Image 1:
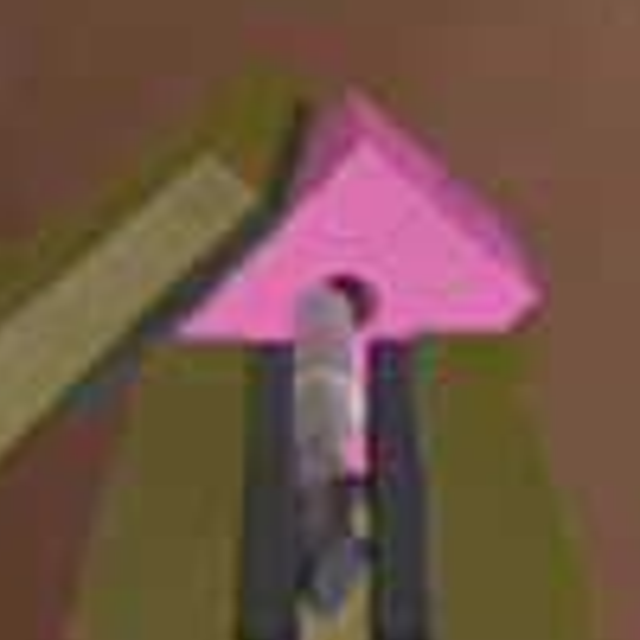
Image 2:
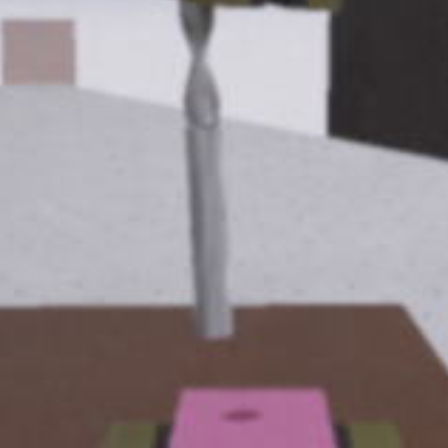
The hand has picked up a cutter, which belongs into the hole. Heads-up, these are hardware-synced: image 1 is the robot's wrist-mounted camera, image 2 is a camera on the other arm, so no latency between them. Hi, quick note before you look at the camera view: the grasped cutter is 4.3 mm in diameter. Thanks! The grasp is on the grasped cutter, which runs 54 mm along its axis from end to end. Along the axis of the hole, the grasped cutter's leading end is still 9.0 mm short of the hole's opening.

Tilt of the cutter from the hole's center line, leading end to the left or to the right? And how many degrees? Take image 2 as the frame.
3° right
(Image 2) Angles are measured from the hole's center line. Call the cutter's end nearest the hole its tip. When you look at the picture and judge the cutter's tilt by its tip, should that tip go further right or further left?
The tip should go further left.
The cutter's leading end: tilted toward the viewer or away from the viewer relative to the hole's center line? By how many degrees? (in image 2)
3° toward
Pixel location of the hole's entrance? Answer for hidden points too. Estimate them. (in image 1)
(345, 305)
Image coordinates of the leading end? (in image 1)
(319, 313)
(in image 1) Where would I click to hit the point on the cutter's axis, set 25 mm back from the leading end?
(325, 410)
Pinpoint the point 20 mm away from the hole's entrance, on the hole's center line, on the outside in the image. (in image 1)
(354, 394)
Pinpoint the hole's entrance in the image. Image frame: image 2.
(240, 413)
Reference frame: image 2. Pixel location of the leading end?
(214, 337)
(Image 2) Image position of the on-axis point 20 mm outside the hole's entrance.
(240, 242)
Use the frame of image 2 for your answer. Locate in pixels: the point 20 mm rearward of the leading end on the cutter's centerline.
(205, 163)
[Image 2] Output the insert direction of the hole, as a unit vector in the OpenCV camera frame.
[0.00, 0.99, 0.10]
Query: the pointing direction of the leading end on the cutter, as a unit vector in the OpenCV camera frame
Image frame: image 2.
[0.05, 1.00, 0.06]
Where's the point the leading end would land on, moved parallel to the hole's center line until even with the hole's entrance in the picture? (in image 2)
(214, 413)
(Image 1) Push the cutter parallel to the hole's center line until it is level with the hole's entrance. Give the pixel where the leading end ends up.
(316, 277)
